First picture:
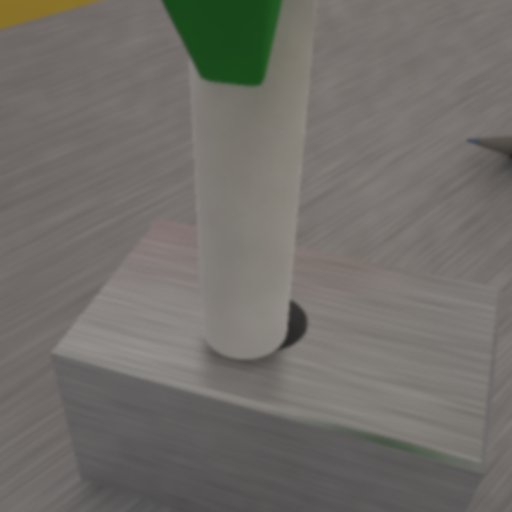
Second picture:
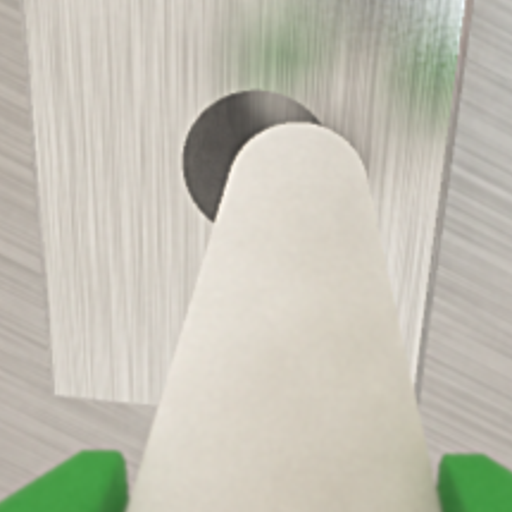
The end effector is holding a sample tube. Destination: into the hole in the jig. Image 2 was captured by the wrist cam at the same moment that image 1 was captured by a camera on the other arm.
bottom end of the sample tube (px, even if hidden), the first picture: (244, 330)
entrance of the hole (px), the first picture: (262, 320)
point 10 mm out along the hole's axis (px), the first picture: (264, 291)
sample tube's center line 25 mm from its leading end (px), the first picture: (245, 257)
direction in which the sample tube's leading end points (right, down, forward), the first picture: [0.04, 0.66, 0.75]
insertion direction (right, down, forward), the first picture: [0.01, 0.71, 0.70]
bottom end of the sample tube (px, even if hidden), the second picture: (297, 189)
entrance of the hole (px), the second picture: (257, 167)
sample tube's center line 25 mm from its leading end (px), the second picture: (295, 251)
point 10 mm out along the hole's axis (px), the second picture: (248, 187)
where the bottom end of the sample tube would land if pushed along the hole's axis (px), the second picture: (298, 188)
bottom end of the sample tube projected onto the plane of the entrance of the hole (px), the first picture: (244, 333)
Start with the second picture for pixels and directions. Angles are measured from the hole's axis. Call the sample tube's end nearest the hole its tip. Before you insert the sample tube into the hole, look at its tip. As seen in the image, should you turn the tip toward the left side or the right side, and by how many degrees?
The right side, 4 degrees
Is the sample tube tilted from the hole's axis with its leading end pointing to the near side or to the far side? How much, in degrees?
2° to the far side
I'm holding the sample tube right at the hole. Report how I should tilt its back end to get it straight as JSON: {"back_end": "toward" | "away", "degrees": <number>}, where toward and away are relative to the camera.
{"back_end": "away", "degrees": 2}
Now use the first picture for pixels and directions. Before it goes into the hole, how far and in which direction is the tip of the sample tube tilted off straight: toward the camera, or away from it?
4° away from the camera
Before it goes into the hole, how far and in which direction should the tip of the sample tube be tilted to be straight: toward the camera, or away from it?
4° toward the camera
